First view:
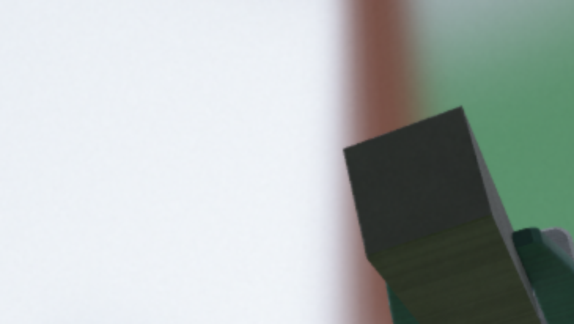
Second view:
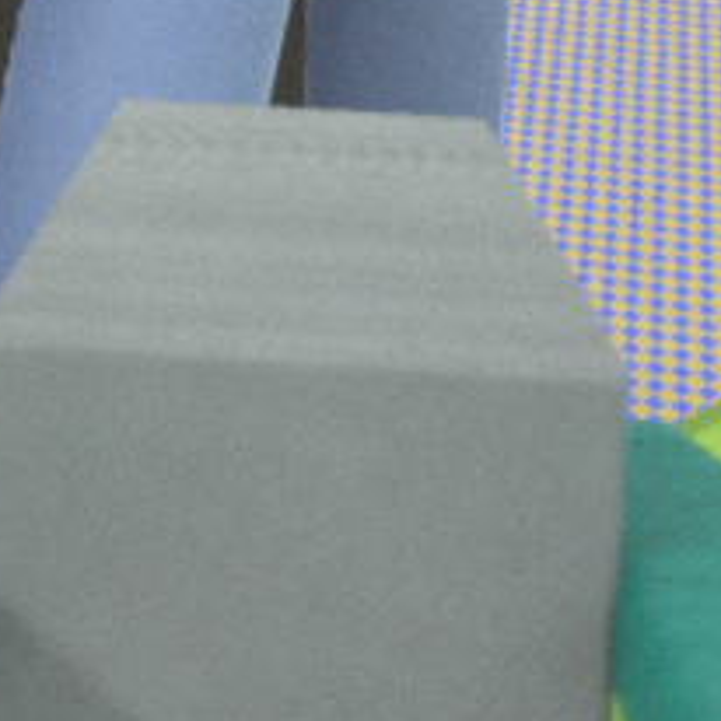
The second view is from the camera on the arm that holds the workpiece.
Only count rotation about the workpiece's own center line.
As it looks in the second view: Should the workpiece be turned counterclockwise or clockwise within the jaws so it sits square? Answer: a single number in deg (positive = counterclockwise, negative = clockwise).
1
